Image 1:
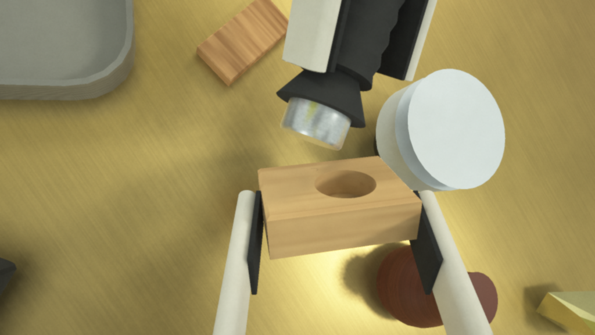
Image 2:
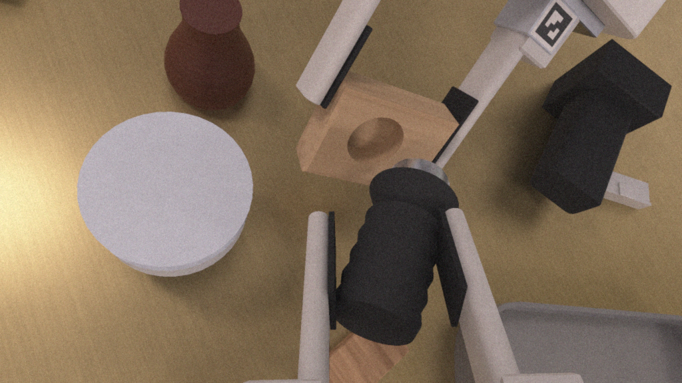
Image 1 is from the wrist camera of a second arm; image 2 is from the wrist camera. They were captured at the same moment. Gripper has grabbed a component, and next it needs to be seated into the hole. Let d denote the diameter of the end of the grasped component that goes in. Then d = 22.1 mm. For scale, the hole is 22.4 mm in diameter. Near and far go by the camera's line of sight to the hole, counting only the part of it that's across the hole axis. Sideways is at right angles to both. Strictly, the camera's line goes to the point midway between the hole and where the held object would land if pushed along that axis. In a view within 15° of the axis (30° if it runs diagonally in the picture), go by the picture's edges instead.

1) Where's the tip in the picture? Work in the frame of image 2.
[419, 179]
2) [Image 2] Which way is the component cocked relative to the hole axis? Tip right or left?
Right
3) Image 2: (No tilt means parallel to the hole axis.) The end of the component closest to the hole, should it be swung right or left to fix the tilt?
It should be swung left.
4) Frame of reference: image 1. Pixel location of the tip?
[309, 139]
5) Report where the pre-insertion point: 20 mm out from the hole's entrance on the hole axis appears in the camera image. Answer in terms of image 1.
[345, 130]
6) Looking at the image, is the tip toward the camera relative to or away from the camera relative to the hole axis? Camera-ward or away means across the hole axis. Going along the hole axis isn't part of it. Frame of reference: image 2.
Away
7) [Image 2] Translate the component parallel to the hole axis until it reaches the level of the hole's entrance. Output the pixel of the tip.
[403, 148]
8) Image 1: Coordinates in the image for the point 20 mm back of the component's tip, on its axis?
[330, 83]
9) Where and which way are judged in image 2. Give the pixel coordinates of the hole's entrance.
[375, 142]
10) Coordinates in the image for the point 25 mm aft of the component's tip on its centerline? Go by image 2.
[401, 232]
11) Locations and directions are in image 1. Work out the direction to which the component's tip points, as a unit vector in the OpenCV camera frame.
[-0.35, 0.93, -0.01]
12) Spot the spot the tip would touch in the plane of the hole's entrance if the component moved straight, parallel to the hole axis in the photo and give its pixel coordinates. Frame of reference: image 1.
[311, 187]
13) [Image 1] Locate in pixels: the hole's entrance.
[345, 183]
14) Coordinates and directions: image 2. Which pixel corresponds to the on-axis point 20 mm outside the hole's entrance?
[392, 176]
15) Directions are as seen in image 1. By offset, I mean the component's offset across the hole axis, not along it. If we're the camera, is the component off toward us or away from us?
toward us
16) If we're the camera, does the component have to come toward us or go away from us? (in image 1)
away from us
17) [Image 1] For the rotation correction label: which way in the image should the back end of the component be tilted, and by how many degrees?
Left, 21°
